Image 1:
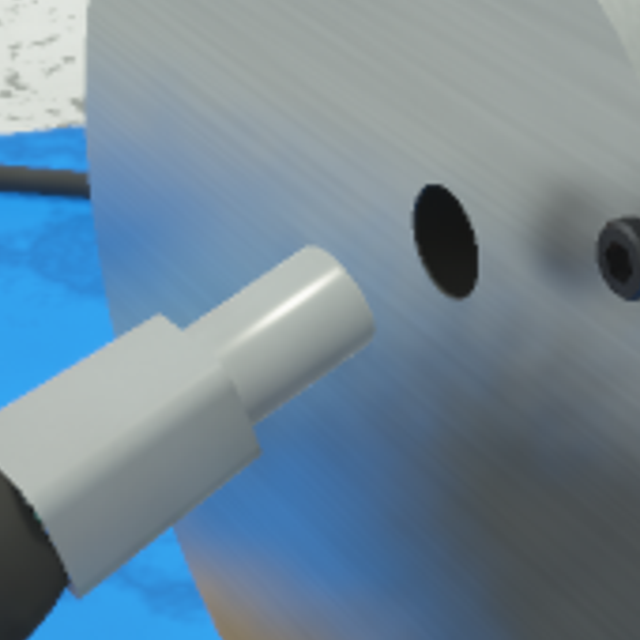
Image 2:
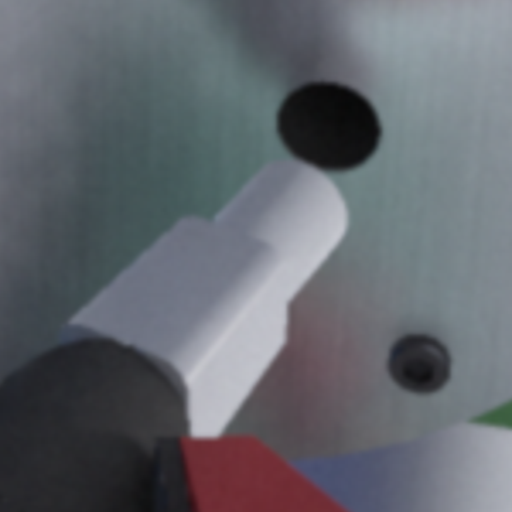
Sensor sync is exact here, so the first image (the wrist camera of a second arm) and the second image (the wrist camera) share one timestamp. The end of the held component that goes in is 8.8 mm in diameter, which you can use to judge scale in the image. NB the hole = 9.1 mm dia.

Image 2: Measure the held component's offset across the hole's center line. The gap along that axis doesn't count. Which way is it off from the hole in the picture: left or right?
Left

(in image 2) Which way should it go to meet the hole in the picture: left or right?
Right

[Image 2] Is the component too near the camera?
No

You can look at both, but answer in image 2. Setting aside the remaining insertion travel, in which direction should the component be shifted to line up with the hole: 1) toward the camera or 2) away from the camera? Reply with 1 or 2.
1

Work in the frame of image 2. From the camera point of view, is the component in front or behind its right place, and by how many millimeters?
Behind, 1.5 mm

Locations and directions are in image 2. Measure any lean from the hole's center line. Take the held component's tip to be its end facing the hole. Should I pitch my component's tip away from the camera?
Yes.

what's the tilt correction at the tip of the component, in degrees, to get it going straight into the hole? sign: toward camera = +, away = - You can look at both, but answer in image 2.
-6.6°

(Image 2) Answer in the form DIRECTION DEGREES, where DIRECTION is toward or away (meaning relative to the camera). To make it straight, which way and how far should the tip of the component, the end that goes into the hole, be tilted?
away 6.6

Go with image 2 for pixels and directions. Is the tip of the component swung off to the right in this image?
Yes.

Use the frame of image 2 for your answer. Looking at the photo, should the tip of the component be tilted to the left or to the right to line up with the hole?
To the left.

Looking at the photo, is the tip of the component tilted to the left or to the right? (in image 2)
To the right.
